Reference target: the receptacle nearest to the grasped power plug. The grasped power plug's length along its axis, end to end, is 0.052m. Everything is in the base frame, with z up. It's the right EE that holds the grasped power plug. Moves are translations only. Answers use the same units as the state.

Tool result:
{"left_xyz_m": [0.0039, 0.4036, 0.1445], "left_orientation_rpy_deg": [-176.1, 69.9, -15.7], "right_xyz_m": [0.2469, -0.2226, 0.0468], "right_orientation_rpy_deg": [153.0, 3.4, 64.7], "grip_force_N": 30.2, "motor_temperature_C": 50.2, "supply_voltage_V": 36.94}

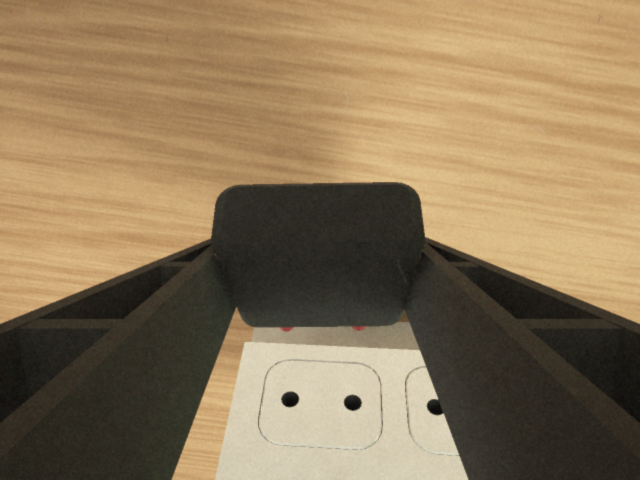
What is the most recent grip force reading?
30.2 N
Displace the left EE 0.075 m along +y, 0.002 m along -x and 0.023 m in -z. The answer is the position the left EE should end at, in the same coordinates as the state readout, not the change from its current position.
[0.0019, 0.4786, 0.1215]
